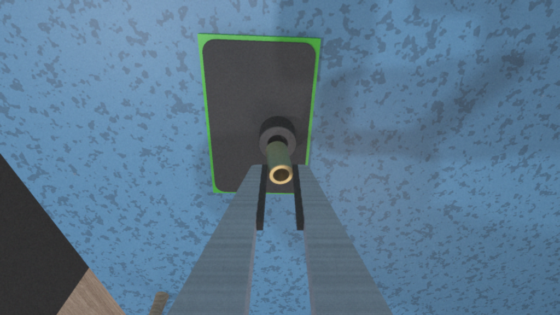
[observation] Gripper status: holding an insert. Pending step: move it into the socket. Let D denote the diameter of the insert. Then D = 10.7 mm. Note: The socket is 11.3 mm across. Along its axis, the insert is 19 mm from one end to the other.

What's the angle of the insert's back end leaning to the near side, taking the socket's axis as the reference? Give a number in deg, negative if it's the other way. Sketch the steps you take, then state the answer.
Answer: If it were straight, the insert would be seen about 28° from end-on
It's seen about 35° from end-on
Its back end leans 35 - 28 = 7° to the far side, so its tip points to the near side
So: -7
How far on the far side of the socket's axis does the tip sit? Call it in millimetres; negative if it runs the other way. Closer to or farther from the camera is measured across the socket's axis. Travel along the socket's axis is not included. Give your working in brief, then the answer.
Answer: Tip at (276, 150), socket at (277, 144)
Gap along the axis ≈ 24.2 mm
Pushed straight in, it lands at (276, 130)
Its miss has a component of 14.2 px to the near side
Scale that way ≈ 1.59 px/mm
Offset = 14.2 / 1.59 = 8.9 mm
So: -8.9
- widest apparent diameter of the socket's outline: 20 px
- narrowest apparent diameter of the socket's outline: 17 px
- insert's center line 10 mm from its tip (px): (278, 162)
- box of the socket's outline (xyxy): [267, 135, 287, 152]
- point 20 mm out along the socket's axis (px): (278, 162)
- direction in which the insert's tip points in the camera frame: [-0.12, -0.58, 0.81]
